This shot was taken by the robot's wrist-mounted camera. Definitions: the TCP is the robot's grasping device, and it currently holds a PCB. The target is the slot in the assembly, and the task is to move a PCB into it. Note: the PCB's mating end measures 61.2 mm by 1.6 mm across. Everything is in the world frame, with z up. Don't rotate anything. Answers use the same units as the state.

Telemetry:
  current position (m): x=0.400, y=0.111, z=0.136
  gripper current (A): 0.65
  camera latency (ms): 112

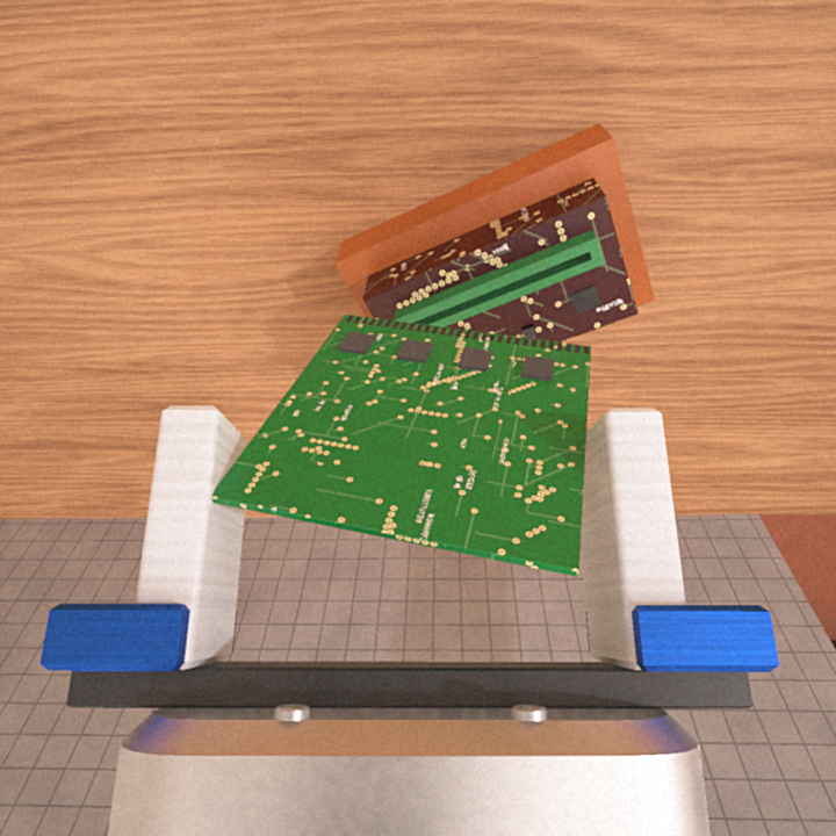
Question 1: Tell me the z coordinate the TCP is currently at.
0.136 m
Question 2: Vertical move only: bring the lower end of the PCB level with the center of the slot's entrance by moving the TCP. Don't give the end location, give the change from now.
x=0.000, y=0.000, z=-0.048
